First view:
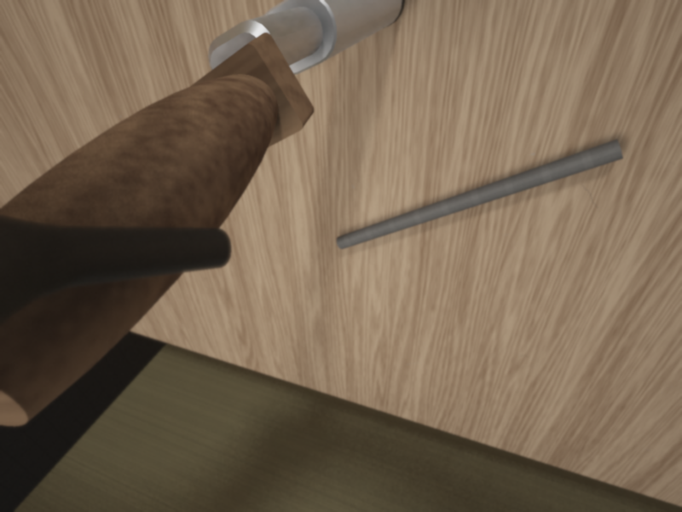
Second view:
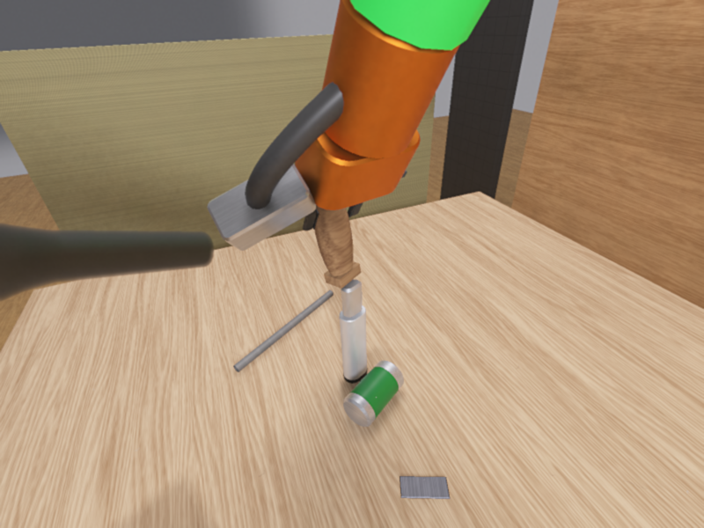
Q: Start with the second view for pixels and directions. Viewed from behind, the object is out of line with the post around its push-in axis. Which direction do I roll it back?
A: Clockwise

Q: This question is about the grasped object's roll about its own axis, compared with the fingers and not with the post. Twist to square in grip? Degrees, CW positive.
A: +16.9°

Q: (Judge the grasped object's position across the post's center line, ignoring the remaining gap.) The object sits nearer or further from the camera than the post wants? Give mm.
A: Further, 6.2 mm.

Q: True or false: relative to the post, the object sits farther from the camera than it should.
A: True

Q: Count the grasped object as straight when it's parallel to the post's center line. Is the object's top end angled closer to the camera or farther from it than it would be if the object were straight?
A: It's angled farther from the camera.

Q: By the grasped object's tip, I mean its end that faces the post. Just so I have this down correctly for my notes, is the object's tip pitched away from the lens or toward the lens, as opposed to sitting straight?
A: Toward

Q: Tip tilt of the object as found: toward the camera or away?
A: As found, the tip is tilted 2.7° toward the camera.

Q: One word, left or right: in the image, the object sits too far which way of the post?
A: left

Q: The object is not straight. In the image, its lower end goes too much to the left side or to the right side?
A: right

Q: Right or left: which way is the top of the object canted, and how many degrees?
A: Left, 7.6 degrees

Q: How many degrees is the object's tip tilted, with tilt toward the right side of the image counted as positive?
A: 7.6°
